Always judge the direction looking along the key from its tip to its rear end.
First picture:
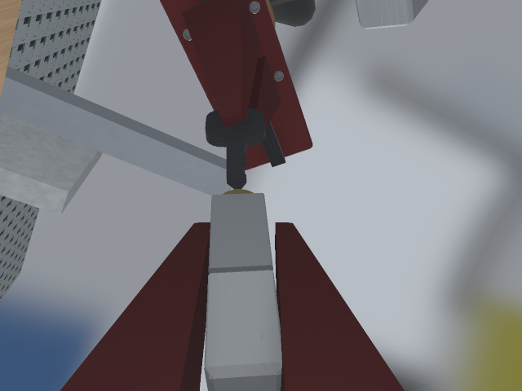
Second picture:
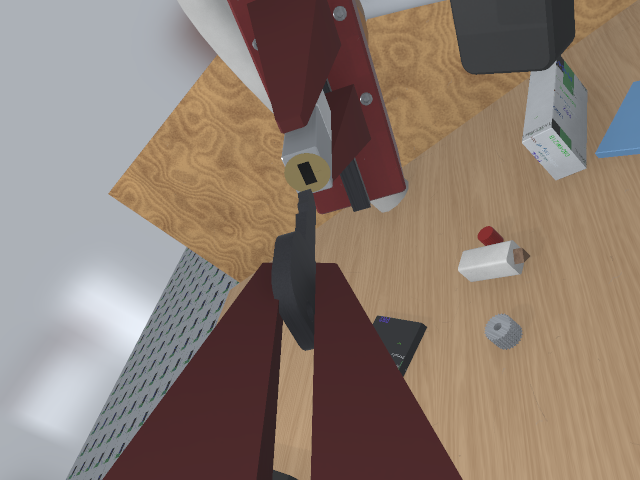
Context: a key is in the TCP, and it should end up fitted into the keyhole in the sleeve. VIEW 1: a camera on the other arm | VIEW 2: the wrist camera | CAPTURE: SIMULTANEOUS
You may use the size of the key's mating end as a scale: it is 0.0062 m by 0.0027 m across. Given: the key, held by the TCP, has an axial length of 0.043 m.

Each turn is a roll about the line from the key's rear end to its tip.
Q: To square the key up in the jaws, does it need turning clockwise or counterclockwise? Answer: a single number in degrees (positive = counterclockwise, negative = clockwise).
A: 20
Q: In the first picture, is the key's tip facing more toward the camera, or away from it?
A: Toward
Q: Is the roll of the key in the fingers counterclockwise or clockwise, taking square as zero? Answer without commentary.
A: Clockwise
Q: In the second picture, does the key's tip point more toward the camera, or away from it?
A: Away
